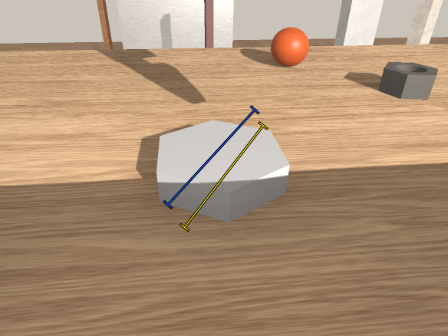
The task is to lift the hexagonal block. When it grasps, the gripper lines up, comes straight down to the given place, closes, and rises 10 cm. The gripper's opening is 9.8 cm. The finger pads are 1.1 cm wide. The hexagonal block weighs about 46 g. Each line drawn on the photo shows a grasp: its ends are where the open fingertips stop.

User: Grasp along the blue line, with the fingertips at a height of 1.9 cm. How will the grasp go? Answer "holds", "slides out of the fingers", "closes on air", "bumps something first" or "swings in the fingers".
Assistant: closes on air
